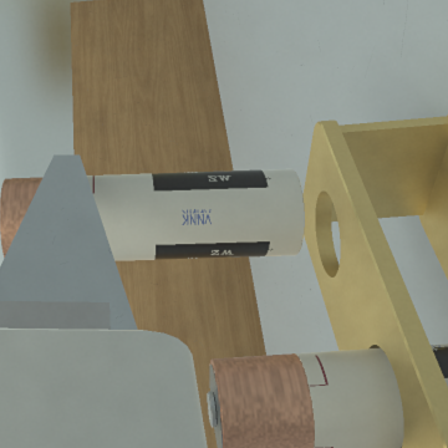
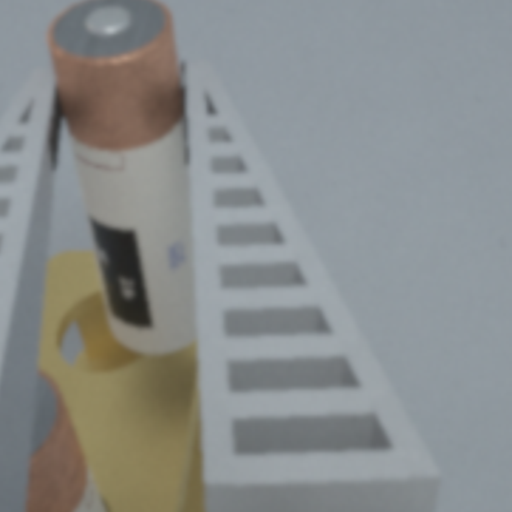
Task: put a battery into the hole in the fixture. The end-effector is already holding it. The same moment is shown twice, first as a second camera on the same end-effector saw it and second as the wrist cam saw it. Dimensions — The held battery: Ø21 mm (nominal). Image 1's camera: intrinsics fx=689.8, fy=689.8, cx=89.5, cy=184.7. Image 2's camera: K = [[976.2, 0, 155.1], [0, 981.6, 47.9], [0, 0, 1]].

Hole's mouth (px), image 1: [327, 233]
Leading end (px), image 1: [293, 212]
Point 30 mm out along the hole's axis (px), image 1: [211, 242]
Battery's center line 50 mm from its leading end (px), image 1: [87, 218]
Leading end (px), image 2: [160, 313]
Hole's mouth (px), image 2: [107, 329]
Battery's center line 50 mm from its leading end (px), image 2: [126, 120]
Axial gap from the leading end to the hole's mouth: 11.1 mm
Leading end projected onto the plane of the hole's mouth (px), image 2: [169, 348]
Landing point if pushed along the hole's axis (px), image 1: [340, 208]
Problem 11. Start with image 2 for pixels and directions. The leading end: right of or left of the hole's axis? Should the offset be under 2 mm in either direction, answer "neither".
Right
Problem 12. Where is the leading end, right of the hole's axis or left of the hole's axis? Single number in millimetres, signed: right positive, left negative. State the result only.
+11.6
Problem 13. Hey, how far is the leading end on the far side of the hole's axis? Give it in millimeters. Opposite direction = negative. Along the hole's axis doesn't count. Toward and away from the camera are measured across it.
-10.2
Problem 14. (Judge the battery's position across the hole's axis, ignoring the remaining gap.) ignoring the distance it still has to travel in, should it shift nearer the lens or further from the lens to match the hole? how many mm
further from the lens, 10.2 mm
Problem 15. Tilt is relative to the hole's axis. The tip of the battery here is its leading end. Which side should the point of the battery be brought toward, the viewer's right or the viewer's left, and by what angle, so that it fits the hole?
The viewer's right, 3°
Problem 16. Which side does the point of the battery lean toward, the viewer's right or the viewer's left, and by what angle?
The viewer's left, 3°
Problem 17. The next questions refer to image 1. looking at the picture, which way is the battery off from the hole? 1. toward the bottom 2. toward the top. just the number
2
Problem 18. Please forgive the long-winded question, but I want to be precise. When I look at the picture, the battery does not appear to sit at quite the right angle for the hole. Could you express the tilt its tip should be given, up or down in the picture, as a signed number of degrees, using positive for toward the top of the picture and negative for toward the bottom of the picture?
+3°
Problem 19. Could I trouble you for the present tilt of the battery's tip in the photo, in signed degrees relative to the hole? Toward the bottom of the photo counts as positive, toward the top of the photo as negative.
+3°
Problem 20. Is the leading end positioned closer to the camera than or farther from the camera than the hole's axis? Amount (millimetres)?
Closer, 14.2 mm
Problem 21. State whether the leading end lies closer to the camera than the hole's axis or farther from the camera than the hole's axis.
Closer
